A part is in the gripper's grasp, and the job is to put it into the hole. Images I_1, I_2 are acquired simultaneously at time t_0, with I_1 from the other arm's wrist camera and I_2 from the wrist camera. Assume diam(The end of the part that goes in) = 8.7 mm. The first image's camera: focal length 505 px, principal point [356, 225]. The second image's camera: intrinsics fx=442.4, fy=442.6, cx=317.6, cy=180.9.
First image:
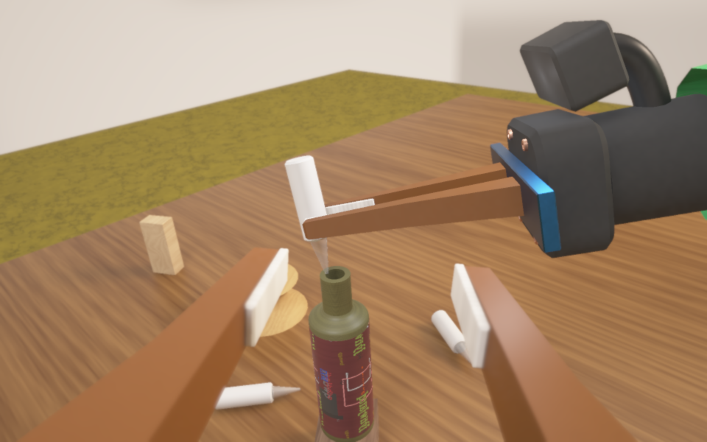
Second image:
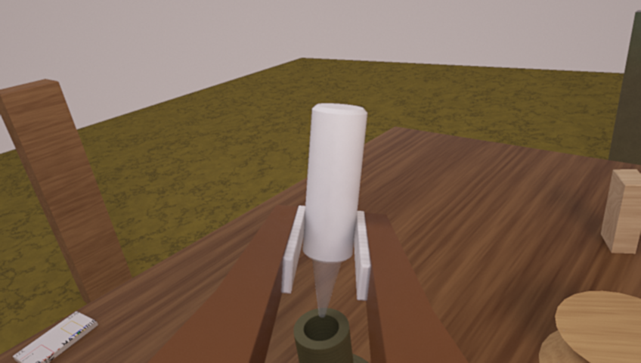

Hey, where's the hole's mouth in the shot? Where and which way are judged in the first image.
[335, 274]
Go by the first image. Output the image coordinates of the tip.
[326, 273]
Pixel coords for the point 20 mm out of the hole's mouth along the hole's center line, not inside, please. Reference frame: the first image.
[332, 239]
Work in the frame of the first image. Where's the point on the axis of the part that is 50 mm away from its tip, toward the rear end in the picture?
[302, 176]
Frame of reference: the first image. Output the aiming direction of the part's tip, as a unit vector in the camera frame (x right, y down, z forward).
[0.21, 0.94, 0.27]
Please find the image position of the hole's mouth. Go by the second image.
[321, 327]
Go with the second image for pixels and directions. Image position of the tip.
[322, 315]
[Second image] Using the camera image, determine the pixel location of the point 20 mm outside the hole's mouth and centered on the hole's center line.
[312, 268]
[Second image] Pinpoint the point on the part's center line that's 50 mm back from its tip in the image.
[337, 141]
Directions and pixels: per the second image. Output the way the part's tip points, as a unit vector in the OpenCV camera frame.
[-0.07, 0.96, 0.28]
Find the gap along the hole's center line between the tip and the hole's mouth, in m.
0.0004 m
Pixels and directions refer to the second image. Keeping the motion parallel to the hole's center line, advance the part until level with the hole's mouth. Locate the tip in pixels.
[322, 316]
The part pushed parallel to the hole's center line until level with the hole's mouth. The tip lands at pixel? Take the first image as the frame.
[326, 273]
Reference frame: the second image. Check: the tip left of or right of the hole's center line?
Right
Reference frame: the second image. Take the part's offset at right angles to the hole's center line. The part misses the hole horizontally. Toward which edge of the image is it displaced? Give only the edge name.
right
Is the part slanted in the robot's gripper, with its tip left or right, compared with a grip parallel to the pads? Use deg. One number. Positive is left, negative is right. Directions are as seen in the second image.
0.0
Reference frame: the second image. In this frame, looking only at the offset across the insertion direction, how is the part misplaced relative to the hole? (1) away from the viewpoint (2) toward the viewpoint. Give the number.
1
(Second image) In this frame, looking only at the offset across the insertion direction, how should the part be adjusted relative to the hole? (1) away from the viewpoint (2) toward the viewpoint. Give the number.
2
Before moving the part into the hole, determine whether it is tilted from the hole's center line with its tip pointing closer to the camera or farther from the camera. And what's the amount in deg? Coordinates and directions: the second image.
Closer, 8.8°
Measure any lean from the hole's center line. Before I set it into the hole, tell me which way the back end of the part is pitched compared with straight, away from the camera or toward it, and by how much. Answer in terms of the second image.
Away from the camera by 8.8°
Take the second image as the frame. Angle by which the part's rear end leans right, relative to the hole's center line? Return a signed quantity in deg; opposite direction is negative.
+11.7
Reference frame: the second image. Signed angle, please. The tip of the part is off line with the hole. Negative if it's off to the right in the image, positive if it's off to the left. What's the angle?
11.7°
